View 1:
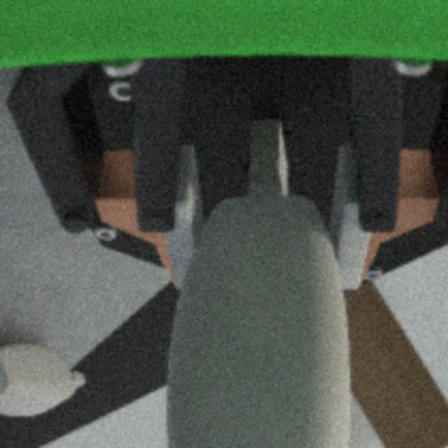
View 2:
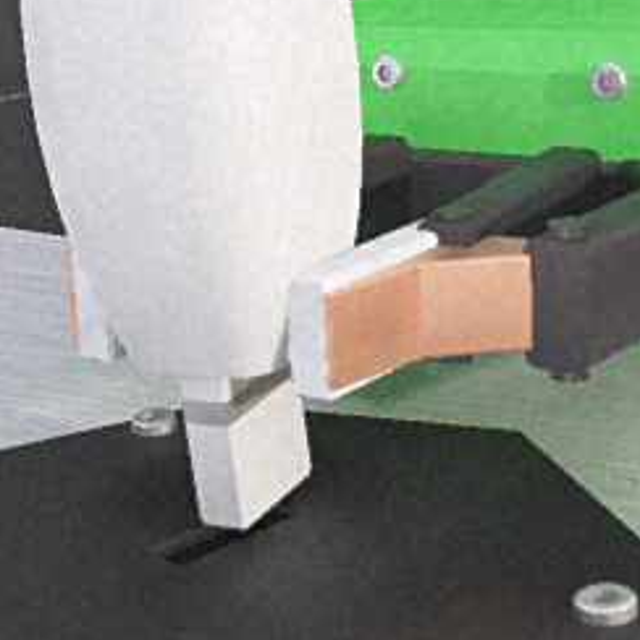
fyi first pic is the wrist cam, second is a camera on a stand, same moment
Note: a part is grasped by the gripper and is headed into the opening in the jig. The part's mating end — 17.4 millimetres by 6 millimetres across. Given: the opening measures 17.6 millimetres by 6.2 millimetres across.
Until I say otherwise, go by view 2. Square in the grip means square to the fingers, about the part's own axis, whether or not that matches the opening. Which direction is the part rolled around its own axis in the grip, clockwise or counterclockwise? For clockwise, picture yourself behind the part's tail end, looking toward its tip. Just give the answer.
counterclockwise

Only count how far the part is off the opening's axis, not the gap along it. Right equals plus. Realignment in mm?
-4.8 mm

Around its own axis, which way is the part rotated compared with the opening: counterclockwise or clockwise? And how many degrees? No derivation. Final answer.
counterclockwise, 23°

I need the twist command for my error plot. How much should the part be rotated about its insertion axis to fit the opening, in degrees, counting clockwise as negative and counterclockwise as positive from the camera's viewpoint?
-23°

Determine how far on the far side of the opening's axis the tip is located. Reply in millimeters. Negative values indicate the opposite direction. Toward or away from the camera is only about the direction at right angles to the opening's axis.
3.9

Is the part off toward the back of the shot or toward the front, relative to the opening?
Toward the back

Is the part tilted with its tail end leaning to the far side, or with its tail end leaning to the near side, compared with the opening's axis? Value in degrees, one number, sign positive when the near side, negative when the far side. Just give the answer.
0

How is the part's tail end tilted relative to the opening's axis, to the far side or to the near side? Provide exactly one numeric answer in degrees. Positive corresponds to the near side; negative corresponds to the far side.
0
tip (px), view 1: (270, 143)
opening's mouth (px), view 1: (266, 152)
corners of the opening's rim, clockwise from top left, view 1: (263, 127), (289, 132), (268, 174), (244, 170)
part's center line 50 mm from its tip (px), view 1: (264, 352)
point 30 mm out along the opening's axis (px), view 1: (262, 264)
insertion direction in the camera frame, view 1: [0.03, -0.89, 0.45]
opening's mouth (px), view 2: (223, 530)
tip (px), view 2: (257, 498)
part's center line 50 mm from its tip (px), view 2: (200, 121)
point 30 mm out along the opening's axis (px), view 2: (189, 310)
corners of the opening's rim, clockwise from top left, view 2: (152, 548), (264, 500), (294, 513), (181, 563)
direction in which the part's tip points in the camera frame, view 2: [0.20, 0.92, 0.33]
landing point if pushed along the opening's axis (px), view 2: (259, 512)
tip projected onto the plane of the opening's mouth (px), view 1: (270, 136)
